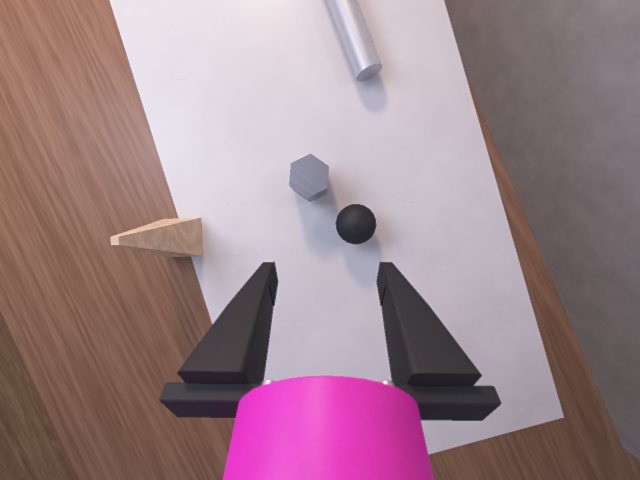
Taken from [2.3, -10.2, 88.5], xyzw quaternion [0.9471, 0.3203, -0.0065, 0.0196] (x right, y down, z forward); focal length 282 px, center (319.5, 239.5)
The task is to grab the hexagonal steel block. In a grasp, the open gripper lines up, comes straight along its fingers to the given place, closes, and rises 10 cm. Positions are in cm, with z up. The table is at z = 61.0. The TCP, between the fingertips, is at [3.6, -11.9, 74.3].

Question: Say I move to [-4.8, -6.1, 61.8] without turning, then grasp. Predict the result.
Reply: A finger hits the hexagonal steel block on the way in.

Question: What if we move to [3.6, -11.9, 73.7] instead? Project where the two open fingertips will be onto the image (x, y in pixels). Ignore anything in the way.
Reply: [278, 270] and [375, 270]

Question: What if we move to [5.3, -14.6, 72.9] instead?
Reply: [275, 325] and [366, 325]
